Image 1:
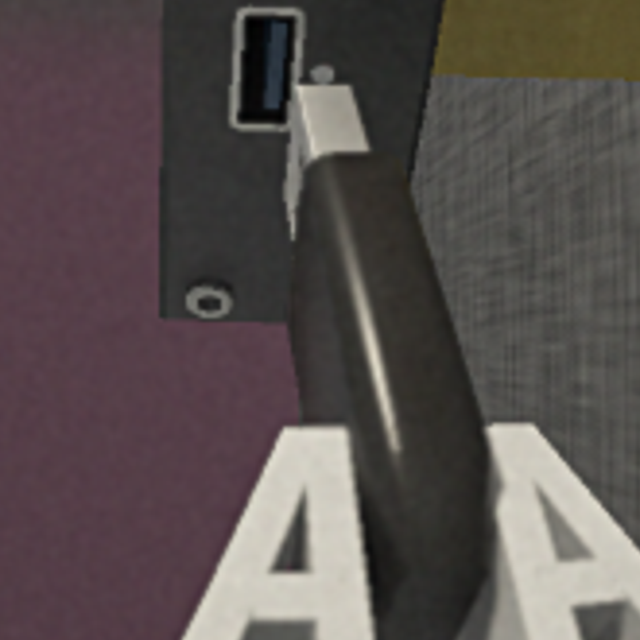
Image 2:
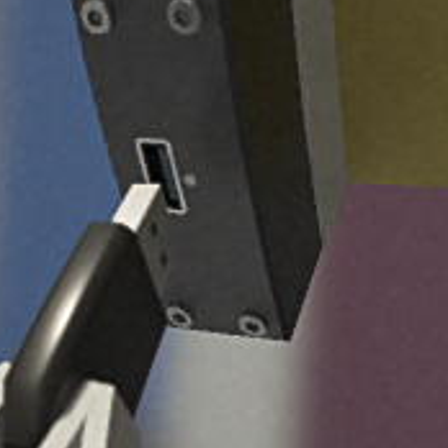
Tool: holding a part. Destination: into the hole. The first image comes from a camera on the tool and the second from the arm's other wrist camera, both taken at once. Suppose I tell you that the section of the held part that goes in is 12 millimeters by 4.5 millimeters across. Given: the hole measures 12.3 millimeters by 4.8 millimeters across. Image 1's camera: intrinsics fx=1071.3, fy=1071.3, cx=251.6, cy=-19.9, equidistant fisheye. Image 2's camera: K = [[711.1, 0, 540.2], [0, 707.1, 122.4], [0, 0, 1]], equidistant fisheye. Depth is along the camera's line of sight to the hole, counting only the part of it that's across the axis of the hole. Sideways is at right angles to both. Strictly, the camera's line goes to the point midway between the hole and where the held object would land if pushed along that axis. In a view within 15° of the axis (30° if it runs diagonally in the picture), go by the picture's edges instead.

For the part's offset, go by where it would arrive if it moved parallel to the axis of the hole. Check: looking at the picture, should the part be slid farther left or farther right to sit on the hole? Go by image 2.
Farther left
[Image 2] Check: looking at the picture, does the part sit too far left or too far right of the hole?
Too far right
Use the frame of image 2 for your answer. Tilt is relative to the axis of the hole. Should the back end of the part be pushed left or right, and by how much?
Left, 4.1°
